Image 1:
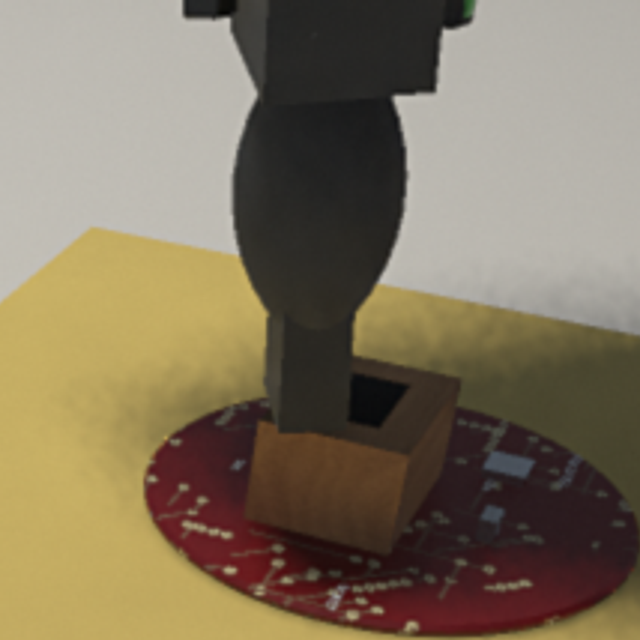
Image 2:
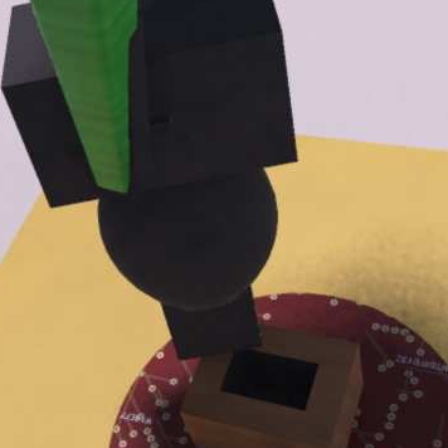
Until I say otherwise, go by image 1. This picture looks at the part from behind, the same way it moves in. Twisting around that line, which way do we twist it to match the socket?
Clockwise.

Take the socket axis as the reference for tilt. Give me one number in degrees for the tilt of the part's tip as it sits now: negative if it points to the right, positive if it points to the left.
-6°

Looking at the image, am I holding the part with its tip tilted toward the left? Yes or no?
No

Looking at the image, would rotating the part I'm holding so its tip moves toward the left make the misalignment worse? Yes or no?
No

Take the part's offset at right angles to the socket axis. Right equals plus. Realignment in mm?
8.0 mm

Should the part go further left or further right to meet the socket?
right

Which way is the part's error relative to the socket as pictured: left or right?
Left

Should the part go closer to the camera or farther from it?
Farther

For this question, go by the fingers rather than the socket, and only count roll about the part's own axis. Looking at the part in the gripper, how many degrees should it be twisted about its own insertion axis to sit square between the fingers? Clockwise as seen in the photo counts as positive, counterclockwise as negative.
25°
